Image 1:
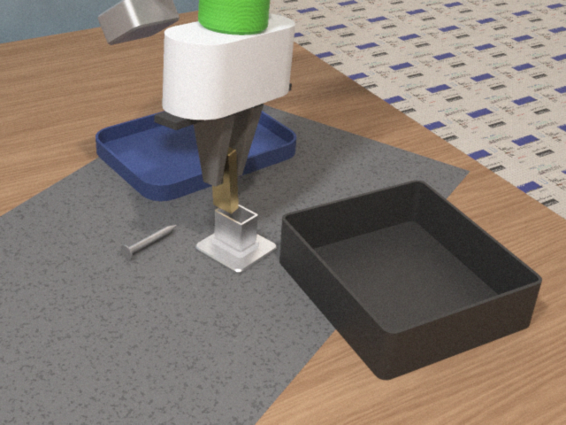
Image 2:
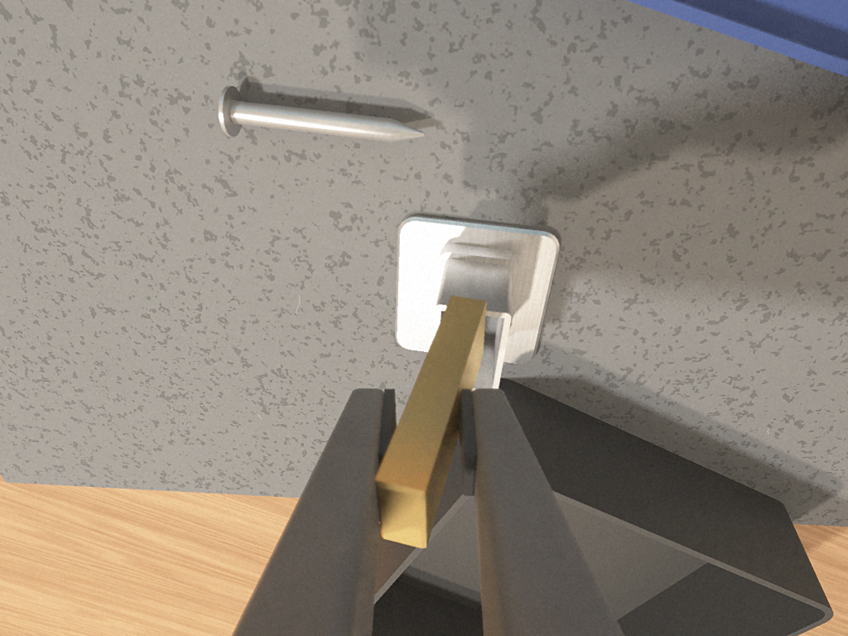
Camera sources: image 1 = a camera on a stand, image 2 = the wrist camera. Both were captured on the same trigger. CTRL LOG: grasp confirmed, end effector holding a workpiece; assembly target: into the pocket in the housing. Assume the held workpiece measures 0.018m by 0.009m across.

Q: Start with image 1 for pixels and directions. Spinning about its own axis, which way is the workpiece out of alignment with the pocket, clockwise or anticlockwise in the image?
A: It's out anticlockwise.
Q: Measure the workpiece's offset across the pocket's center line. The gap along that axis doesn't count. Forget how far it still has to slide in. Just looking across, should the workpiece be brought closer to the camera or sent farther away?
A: closer
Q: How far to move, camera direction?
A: 6.2 mm toward the camera.
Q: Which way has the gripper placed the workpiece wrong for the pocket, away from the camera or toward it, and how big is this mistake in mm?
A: Away from the camera, 6.2 mm.
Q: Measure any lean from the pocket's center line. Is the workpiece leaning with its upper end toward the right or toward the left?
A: Its upper end is leaning toward the left.
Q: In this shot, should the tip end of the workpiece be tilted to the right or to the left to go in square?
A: It should be tilted to the left.
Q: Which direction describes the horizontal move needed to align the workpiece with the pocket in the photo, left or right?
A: Right
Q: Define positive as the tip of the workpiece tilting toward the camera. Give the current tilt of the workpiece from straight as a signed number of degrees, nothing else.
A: -8
